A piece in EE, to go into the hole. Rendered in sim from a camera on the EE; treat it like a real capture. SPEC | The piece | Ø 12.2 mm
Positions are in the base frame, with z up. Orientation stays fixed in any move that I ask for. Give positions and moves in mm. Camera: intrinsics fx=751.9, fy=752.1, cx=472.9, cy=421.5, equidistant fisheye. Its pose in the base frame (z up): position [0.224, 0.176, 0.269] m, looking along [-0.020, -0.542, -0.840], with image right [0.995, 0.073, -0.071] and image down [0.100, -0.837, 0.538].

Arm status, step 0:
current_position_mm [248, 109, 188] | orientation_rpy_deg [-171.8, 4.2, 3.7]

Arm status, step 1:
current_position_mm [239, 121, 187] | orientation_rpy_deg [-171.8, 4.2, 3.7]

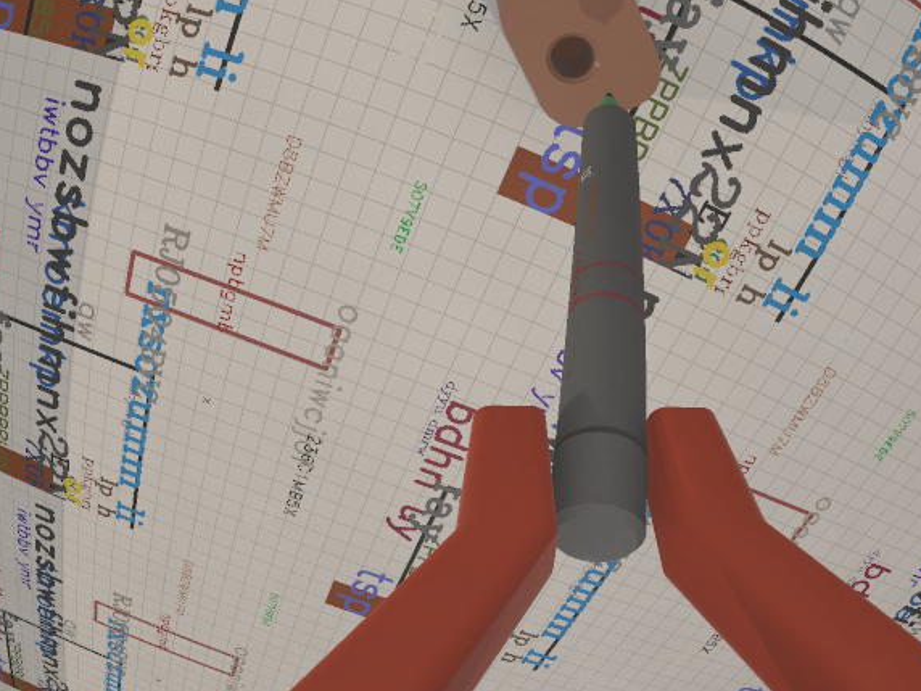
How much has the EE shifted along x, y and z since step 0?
[-9, 12, -1]
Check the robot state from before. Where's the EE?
[239, 121, 187]
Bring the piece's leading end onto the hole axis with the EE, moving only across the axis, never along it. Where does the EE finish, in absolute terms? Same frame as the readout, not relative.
[233, 123, 188]
